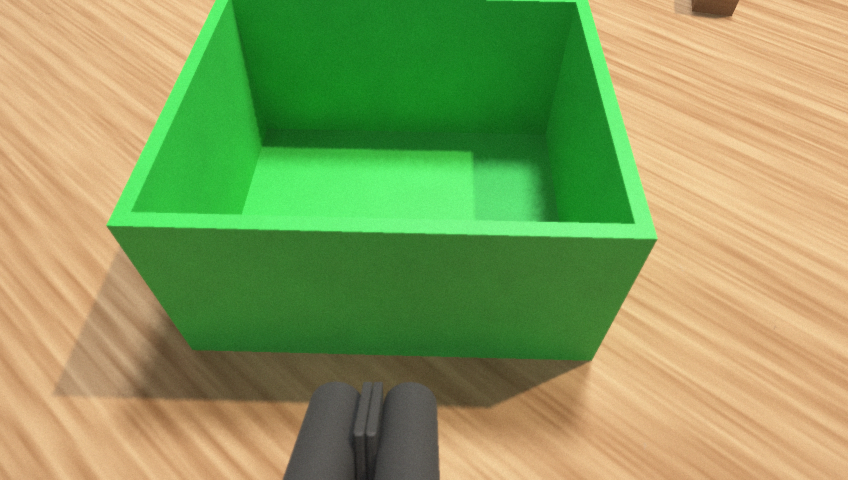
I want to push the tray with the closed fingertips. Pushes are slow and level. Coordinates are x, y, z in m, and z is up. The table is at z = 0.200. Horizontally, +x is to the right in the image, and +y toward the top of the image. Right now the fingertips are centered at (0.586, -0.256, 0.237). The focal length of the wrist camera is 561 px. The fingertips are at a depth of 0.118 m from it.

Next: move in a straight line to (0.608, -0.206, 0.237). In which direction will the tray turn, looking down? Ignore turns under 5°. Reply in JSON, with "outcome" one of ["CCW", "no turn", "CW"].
{"outcome": "CCW"}

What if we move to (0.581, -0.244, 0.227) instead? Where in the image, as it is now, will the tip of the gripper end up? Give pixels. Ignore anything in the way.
(356, 387)

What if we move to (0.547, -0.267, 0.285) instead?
(46, 375)

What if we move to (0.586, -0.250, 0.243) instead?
(373, 385)

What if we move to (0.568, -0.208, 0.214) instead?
(324, 288)

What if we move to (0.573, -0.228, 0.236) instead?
(324, 311)
